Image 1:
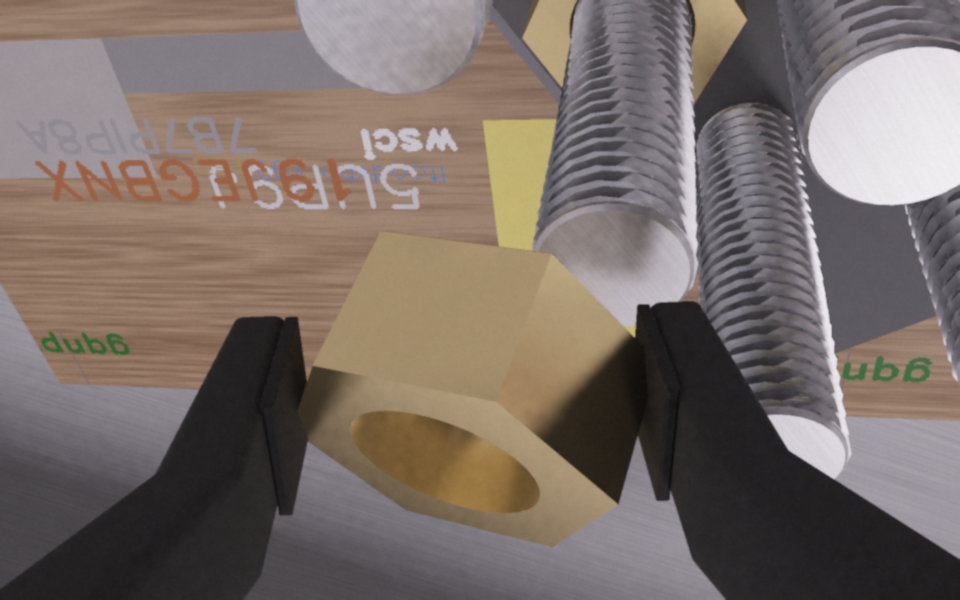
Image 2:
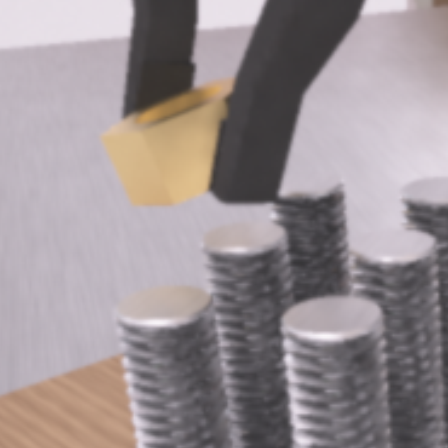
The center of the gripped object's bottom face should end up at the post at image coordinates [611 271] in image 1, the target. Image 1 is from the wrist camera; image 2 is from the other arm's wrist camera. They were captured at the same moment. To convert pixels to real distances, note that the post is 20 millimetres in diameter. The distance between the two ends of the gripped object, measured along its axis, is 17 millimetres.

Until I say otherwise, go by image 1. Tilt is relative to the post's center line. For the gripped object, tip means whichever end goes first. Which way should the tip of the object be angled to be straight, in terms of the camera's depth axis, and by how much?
Away from the camera, 14°

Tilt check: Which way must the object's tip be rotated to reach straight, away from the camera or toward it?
The tip must be rotated 14° away from the camera.

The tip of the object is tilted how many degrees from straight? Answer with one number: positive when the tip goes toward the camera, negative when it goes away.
+14°

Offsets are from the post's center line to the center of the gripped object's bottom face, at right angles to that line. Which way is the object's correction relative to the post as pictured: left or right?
Right

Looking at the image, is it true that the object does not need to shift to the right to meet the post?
No

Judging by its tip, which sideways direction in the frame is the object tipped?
Right

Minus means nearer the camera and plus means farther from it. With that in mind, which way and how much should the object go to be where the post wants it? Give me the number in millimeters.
-2 mm
